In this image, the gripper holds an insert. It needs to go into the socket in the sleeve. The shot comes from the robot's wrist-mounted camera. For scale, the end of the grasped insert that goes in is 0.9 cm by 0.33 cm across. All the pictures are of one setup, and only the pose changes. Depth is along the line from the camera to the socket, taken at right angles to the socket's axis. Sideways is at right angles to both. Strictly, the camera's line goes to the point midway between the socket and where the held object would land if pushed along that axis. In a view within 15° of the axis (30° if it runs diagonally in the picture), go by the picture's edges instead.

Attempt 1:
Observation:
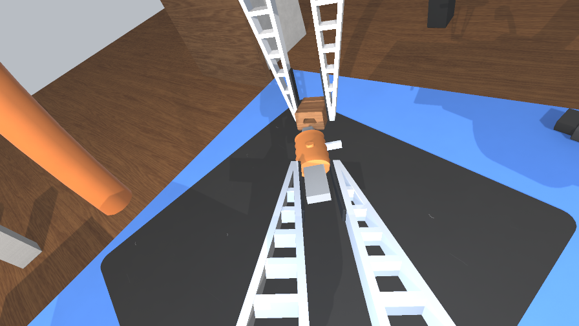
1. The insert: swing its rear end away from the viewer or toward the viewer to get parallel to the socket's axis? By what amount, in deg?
15° away
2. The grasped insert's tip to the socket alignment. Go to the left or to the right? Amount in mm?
1.2 mm left
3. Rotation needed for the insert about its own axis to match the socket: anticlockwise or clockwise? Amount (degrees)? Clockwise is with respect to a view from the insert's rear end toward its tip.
1° clockwise
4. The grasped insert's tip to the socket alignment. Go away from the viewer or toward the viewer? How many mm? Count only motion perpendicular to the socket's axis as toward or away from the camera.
1.2 mm toward
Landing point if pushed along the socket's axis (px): [310, 123]

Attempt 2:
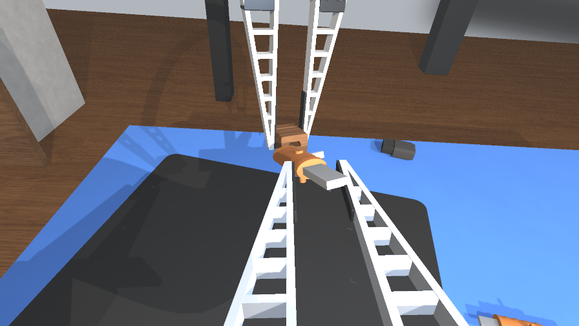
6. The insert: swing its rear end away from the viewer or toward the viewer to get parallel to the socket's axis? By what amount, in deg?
9° away
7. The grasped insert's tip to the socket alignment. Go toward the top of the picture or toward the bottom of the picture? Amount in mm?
10.3 mm up
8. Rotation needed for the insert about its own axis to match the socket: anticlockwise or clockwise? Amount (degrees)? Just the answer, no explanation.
2° clockwise
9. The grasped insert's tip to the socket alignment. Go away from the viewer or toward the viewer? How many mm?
6.2 mm away
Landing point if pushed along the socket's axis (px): [278, 150]

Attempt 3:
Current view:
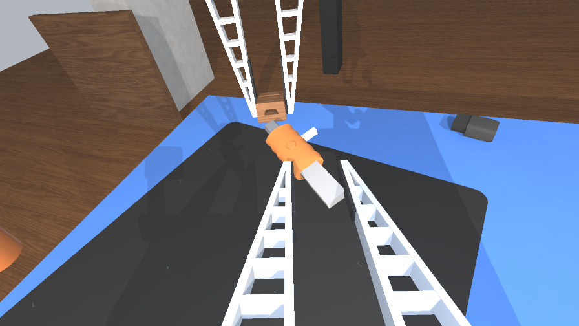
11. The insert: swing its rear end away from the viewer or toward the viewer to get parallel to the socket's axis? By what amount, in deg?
3° toward
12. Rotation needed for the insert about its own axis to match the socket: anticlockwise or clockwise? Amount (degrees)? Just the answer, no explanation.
19° clockwise
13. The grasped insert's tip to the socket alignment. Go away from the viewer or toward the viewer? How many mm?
3.4 mm toward
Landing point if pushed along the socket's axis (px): [270, 117]

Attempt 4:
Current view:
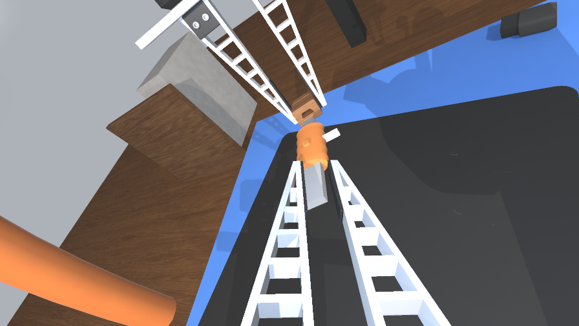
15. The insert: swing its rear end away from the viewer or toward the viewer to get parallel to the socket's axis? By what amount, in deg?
6° toward
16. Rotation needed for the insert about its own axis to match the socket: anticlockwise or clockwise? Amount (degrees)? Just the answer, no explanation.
2° anticlockwise
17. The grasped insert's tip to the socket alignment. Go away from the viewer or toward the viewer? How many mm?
3.6 mm away
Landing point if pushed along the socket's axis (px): [307, 108]

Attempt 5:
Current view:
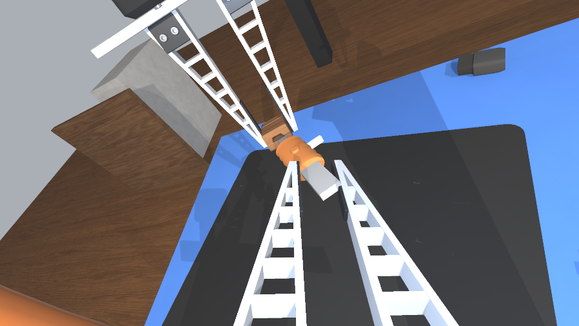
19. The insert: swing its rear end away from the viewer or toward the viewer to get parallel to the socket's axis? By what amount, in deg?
3° away
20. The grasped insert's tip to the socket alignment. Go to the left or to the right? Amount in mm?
2.9 mm left
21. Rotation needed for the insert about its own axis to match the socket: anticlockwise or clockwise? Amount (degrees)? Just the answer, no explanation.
0°
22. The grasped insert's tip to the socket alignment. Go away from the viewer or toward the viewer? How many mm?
2.7 mm away
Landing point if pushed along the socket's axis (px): [281, 133]

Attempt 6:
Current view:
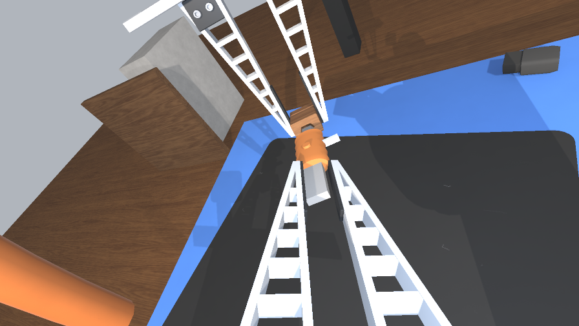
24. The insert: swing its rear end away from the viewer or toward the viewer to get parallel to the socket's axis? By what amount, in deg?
0°
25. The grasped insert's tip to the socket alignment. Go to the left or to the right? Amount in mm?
0.0 mm
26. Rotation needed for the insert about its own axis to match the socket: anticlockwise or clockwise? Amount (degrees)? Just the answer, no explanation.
0°
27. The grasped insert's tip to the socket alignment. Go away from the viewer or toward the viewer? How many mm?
0.1 mm away
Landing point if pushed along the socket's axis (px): [307, 127]

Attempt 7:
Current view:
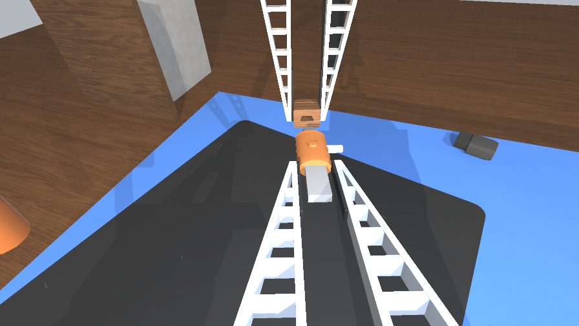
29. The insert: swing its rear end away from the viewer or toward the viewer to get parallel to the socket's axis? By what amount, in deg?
0°
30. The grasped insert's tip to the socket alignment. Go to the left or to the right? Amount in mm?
0.0 mm
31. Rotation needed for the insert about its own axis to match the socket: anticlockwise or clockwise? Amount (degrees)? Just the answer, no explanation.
0°
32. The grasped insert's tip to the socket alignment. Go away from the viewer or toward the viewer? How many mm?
0.0 mm
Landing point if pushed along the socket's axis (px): [306, 118]

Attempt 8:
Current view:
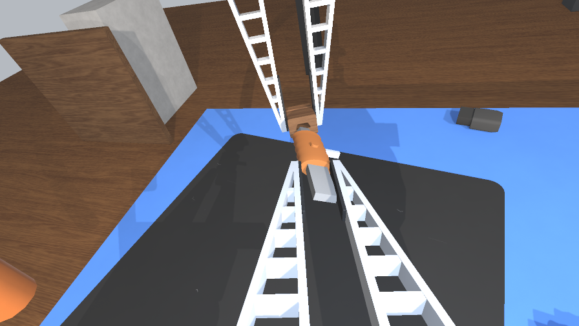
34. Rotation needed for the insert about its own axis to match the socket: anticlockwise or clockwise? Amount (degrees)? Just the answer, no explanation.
24° anticlockwise
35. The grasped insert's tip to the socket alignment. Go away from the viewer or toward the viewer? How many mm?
1.4 mm toward
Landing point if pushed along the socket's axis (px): [303, 128]
